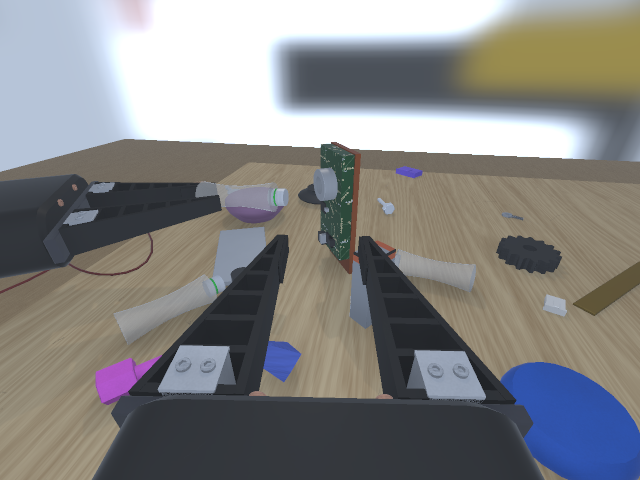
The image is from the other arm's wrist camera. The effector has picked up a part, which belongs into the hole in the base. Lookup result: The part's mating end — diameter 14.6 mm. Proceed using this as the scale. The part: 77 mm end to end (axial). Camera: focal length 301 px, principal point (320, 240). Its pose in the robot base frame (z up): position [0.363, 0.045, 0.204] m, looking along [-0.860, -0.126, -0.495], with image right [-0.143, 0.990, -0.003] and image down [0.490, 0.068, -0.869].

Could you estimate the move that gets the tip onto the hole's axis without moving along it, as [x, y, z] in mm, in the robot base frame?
[0.1, 0.1, 6.7]
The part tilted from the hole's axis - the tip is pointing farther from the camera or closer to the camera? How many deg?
closer, 34 deg
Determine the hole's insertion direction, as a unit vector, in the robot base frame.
[-0.50, 0.87, 0.00]
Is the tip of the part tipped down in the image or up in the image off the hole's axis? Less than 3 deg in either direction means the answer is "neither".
down
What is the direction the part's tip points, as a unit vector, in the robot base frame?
[0.08, 0.99, 0.06]
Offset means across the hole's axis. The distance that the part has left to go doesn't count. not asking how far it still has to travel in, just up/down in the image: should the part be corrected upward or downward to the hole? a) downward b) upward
b
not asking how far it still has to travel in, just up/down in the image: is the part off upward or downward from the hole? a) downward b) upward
a
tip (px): (285, 197)
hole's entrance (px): (318, 185)
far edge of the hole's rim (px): (315, 185)
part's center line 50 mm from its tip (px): (231, 196)
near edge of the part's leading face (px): (283, 197)
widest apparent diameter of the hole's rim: 18 px
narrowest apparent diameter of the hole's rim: 6 px
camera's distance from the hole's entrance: 26.2 cm
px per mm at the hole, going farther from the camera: 0.4
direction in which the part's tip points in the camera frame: [0.97, 0.06, -0.23]
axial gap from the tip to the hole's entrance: 29.5 mm
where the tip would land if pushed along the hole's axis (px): (318, 192)
